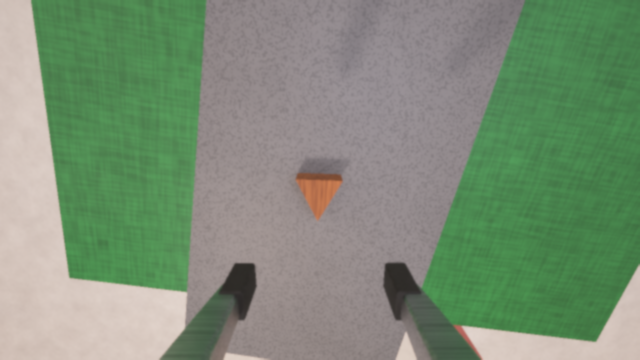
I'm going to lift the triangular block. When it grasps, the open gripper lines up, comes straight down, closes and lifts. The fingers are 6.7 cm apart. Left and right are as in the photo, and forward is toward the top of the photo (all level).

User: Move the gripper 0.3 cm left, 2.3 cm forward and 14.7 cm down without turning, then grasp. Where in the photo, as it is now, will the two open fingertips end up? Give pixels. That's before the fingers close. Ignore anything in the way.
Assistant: [285, 168] and [349, 167]

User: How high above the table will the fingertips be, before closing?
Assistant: 1.0 cm

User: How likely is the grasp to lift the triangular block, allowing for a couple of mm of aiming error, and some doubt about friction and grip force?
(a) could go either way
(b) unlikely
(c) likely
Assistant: b

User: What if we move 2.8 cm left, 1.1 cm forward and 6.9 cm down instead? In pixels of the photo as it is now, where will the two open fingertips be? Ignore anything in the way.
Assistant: [240, 206] and [327, 206]

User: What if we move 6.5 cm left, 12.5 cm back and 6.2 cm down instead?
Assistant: [209, 352] and [284, 351]

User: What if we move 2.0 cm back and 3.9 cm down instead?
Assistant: [271, 263] and [367, 263]

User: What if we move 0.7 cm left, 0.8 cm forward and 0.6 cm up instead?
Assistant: [238, 269] and [374, 269]

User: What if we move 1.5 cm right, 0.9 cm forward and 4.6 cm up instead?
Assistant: [265, 336] and [461, 336]

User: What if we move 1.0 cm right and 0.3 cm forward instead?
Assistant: [274, 269] and [402, 269]

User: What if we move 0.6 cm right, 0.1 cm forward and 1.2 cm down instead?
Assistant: [271, 261] and [389, 260]

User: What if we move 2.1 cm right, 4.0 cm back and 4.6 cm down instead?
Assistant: [303, 282] and [393, 282]
